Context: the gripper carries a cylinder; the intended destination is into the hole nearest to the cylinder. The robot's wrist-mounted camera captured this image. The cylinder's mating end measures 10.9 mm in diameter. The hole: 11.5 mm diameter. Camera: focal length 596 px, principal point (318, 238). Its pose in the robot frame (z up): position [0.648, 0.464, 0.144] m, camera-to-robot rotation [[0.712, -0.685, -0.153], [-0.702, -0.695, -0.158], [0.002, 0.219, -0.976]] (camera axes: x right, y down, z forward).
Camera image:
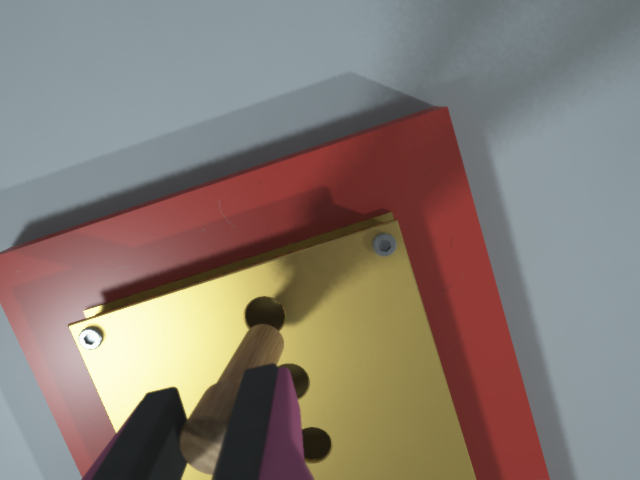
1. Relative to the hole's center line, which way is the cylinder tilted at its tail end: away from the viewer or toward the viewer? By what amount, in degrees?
away, 5 degrees
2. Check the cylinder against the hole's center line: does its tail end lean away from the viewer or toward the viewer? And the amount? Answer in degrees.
away, 5 degrees
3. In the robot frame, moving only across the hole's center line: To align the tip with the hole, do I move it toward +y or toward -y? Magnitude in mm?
+y, 2.7 mm
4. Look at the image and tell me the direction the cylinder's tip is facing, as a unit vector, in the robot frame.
[0.13, -0.06, -0.99]
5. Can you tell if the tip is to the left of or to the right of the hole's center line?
right
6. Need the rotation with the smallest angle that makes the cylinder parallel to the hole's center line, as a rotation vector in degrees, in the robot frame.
[4, 8, 0]
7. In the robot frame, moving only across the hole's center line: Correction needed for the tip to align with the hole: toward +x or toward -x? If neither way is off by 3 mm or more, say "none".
none
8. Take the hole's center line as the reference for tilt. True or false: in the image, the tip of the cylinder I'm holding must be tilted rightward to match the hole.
False
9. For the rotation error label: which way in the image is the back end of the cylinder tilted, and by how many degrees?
Left, 7°
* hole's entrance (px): (264, 316)
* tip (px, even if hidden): (264, 341)
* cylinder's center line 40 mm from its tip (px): (221, 425)
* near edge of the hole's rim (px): (269, 298)
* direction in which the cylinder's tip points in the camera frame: [0.14, -0.27, 0.95]
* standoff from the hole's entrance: 11.6 mm
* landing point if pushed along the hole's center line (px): (268, 325)
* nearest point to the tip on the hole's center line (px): (261, 331)
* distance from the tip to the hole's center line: 3.0 mm
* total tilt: 8 degrees
